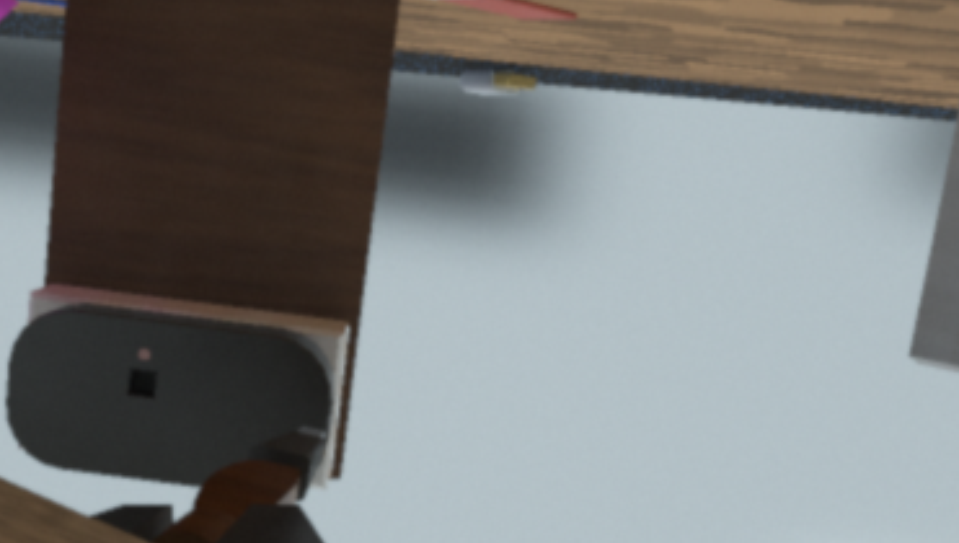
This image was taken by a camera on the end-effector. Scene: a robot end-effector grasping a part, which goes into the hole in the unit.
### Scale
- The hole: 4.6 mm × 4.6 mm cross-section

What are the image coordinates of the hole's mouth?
(142, 383)
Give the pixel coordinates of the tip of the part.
(312, 440)
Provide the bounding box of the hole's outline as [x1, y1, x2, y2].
[128, 369, 155, 397]
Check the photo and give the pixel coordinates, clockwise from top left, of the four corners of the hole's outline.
(130, 369), (155, 372), (153, 397), (128, 394)
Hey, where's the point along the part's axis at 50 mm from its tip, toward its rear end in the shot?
(223, 524)
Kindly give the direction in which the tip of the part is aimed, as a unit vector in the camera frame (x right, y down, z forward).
[0.18, -0.15, 0.97]
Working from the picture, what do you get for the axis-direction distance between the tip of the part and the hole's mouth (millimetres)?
12 mm
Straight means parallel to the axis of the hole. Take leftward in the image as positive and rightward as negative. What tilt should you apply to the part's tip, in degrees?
8°
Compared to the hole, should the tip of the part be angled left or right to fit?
Left.
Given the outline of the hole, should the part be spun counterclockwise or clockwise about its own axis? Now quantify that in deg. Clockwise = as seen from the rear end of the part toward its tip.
counterclockwise, 3°
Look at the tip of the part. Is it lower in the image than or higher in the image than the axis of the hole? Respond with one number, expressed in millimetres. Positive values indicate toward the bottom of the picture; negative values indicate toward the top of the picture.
+7
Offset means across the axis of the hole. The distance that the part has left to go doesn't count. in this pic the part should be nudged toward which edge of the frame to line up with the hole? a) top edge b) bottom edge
a
